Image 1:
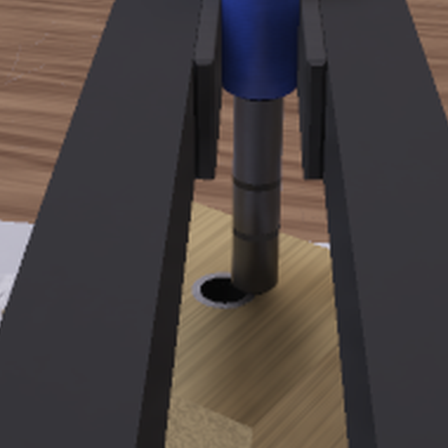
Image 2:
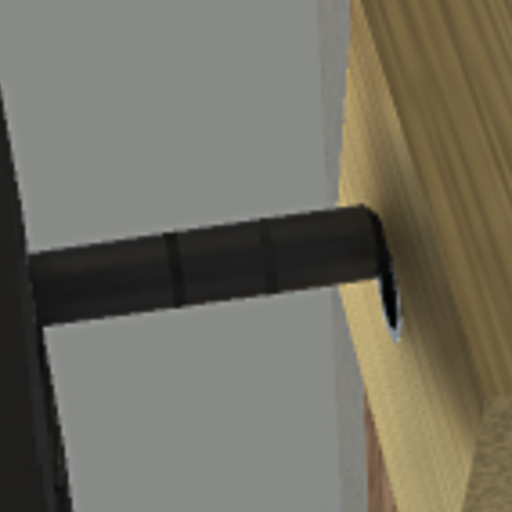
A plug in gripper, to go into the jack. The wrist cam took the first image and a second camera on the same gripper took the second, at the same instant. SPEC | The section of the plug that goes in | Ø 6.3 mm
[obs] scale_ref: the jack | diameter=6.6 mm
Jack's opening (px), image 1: (224, 290)
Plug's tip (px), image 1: (254, 286)
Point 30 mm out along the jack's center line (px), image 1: (228, 88)
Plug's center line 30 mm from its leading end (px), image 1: (259, 84)
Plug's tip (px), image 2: (380, 240)
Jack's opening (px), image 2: (388, 290)
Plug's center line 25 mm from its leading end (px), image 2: (79, 283)
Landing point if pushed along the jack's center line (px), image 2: (382, 239)
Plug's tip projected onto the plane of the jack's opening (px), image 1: (254, 287)

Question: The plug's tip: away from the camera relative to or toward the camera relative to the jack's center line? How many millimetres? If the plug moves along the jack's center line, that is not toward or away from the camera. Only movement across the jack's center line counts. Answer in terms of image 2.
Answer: Toward, 0.7 mm

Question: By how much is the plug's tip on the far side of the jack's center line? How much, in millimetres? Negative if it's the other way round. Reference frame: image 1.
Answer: +1.0

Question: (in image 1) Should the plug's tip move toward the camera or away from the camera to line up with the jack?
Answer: Toward

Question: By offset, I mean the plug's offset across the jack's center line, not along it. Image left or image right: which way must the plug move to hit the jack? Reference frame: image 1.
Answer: Image left

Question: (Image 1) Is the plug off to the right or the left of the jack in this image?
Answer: The right
